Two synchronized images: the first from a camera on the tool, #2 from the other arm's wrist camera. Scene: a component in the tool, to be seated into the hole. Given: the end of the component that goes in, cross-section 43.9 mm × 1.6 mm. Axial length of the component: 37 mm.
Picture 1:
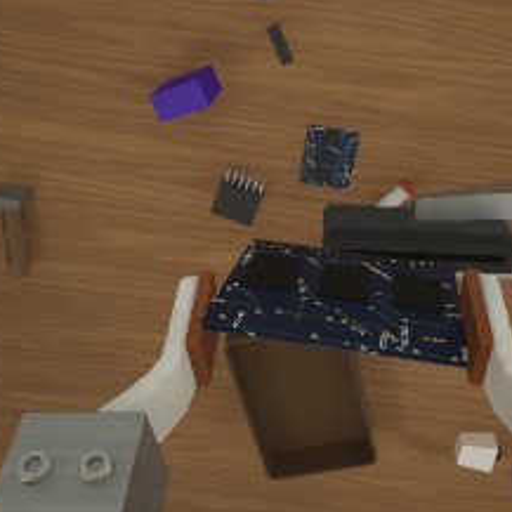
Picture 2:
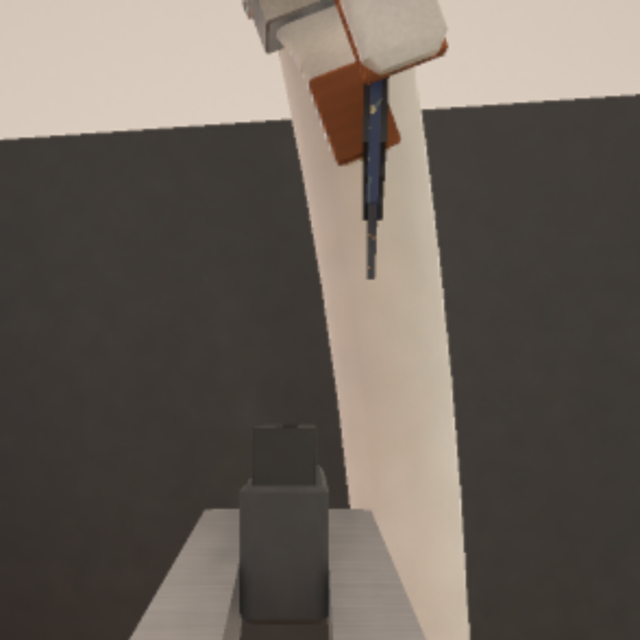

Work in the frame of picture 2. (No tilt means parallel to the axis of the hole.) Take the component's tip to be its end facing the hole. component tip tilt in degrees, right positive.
-2
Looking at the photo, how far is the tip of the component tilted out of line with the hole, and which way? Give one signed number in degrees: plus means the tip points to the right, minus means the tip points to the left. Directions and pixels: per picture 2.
-2°
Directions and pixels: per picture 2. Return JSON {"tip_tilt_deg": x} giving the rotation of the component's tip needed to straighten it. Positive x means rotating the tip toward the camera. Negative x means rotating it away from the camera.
{"tip_tilt_deg": -6}
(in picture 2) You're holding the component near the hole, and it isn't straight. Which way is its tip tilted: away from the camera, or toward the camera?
toward
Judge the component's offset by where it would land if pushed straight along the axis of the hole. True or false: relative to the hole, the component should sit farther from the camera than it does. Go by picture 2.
False
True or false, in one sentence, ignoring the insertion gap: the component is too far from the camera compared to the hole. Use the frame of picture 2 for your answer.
True, it is too far from the camera.
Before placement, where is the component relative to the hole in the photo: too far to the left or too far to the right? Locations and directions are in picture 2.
It's too far to the right.
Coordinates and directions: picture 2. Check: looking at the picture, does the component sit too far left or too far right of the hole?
Too far right
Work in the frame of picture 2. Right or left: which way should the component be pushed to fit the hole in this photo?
It should be pushed to the left.
